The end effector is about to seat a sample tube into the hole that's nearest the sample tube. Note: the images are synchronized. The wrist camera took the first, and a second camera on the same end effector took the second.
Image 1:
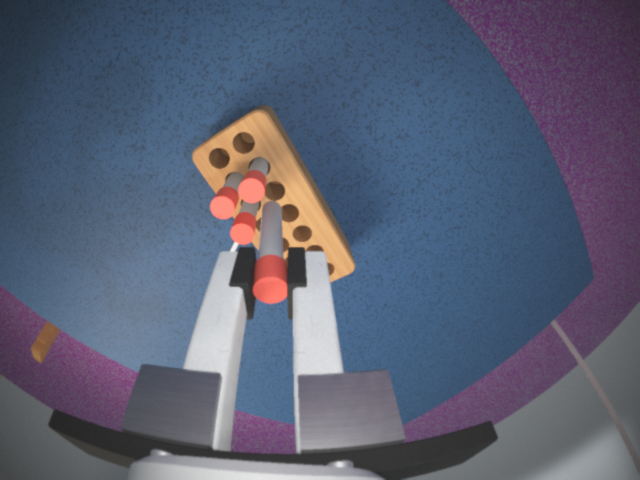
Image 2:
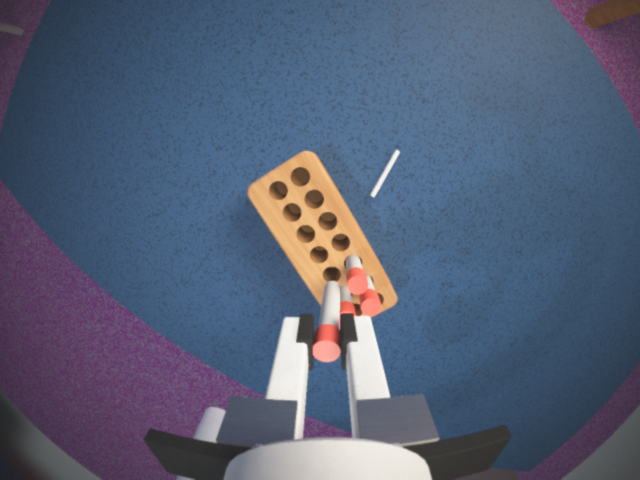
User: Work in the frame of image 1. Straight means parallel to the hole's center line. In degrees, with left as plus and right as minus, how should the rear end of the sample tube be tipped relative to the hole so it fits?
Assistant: +3°
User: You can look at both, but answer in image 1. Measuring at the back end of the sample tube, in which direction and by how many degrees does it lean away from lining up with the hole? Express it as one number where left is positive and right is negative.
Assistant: -3°
